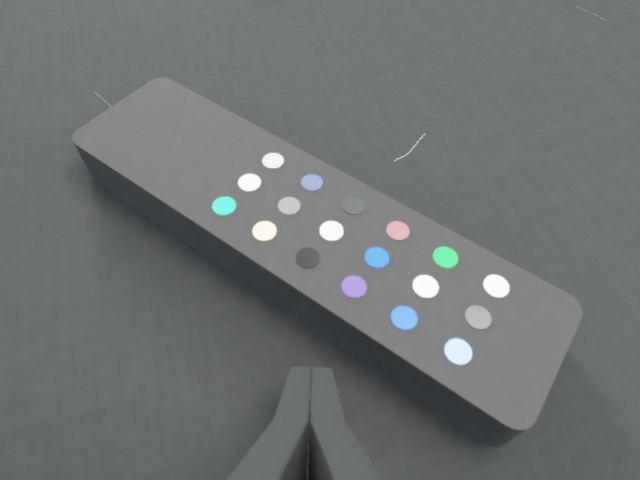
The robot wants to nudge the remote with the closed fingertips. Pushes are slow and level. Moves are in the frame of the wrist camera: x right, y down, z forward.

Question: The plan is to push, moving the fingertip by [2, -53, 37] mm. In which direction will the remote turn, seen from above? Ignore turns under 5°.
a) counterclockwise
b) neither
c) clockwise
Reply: a
